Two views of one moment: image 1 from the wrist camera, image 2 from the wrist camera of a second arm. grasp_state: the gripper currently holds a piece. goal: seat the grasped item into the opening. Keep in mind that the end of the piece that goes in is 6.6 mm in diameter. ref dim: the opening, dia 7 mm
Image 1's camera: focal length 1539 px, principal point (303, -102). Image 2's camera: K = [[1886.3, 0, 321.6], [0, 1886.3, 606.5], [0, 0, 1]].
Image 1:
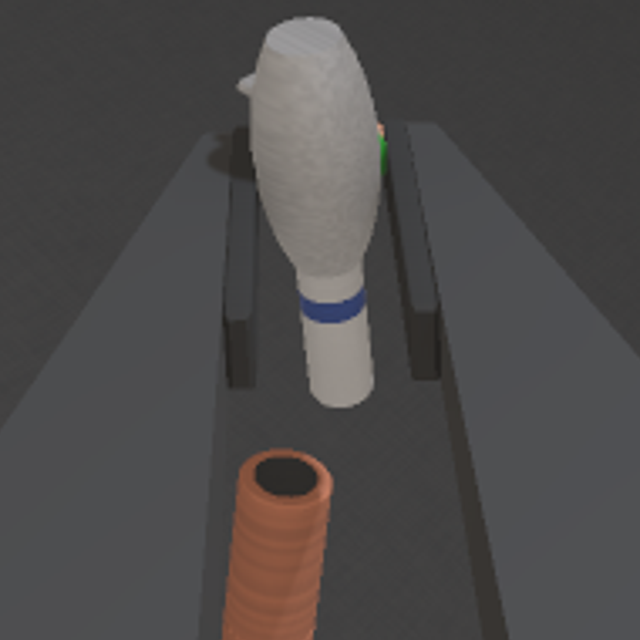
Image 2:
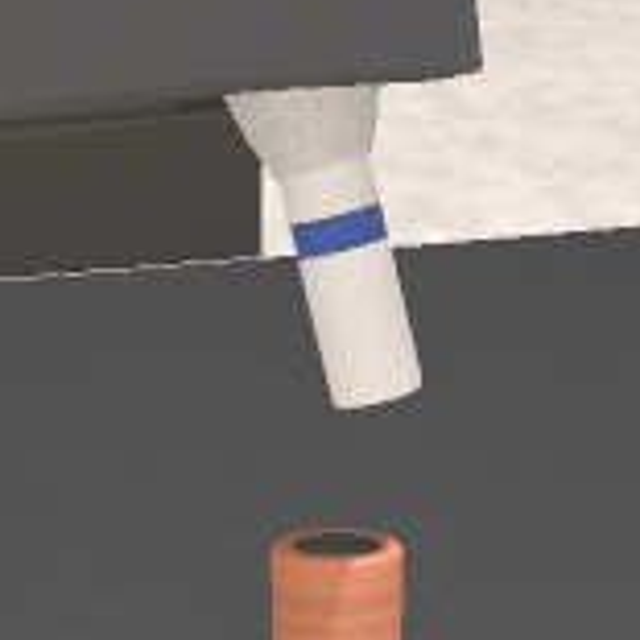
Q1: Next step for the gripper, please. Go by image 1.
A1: Tilt the piece's tail end 11 degrees right and 9 degrees away from the camera, pivoting on its leading end. Move the piece 5 mm left and 1 mm away from the camera. Then push it straight in.
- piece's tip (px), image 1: (342, 385)
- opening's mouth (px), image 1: (285, 476)
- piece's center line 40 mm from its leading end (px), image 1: (305, 53)
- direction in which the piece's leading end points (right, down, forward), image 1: [0.10, 0.91, 0.41]
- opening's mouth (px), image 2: (336, 544)
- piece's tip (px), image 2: (378, 395)
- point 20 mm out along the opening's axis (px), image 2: (337, 281)
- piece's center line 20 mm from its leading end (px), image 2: (311, 119)
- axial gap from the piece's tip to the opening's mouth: 12 mm
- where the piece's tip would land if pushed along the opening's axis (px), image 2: (377, 557)
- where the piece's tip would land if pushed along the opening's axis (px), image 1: (329, 485)

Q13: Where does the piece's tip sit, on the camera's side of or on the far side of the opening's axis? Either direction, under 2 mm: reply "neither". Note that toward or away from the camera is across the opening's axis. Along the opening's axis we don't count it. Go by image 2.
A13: camera's side

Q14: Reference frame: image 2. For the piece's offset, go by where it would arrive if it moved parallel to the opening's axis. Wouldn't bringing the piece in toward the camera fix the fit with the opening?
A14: No
